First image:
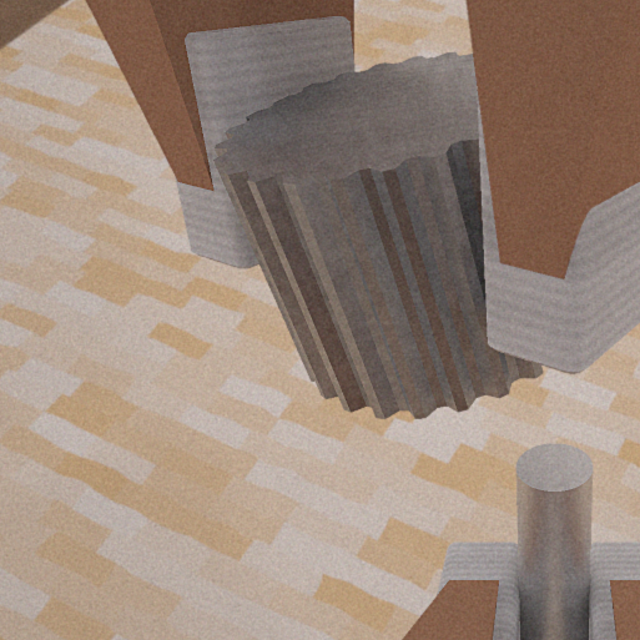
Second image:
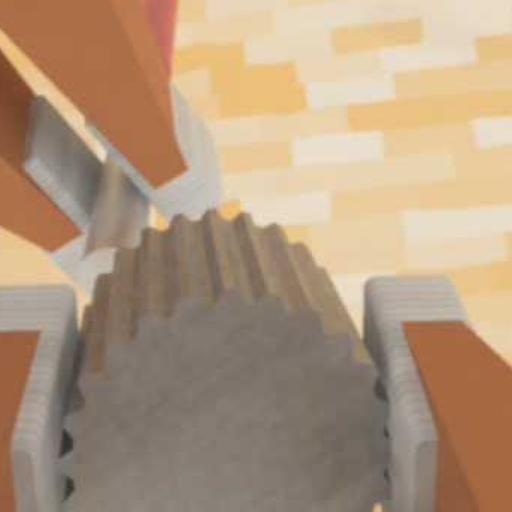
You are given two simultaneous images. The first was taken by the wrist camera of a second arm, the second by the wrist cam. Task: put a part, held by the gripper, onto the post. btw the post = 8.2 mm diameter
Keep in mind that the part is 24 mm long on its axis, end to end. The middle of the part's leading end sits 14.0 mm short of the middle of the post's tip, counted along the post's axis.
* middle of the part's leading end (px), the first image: (447, 321)
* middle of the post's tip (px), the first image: (554, 466)
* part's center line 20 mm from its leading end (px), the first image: (395, 146)
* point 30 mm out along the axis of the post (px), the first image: (554, 195)
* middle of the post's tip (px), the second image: (110, 276)
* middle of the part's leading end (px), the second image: (212, 339)
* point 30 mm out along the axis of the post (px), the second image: (80, 452)
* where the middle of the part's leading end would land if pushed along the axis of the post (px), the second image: (211, 269)
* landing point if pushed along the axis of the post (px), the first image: (454, 431)
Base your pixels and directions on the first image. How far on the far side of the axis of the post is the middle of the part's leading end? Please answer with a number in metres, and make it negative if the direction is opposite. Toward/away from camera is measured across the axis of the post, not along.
+0.0073
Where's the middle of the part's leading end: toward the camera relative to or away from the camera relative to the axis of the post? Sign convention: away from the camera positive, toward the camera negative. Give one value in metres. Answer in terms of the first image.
+0.0073
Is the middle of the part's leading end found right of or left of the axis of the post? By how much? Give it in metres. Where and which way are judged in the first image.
left, 0.0108 m
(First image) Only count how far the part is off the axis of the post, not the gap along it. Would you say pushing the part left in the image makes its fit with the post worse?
Yes
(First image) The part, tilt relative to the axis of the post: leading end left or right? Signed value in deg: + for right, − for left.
+10
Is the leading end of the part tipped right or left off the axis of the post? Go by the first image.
right
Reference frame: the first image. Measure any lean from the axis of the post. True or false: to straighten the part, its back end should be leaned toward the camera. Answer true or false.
false
